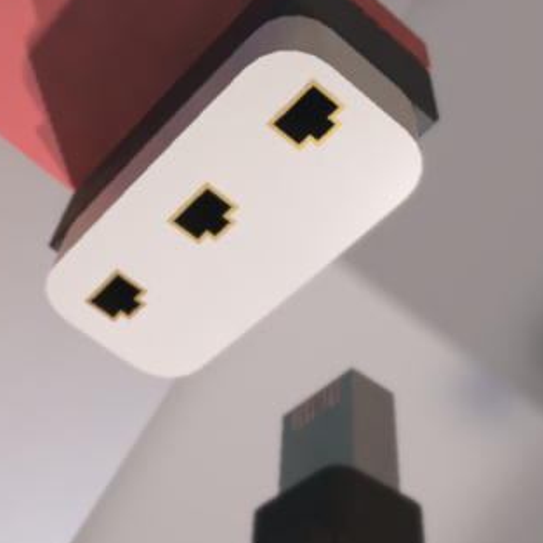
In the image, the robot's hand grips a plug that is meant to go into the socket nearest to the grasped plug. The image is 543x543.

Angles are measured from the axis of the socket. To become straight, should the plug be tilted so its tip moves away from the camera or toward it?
It should be tilted so its tip moves away from the camera.

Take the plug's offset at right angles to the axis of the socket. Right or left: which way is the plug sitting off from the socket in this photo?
right

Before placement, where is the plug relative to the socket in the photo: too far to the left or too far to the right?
It's too far to the right.

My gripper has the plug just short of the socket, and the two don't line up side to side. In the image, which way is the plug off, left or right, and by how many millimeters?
Right, 6.7 mm

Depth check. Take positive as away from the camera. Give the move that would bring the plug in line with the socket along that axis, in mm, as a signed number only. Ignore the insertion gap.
+6.6
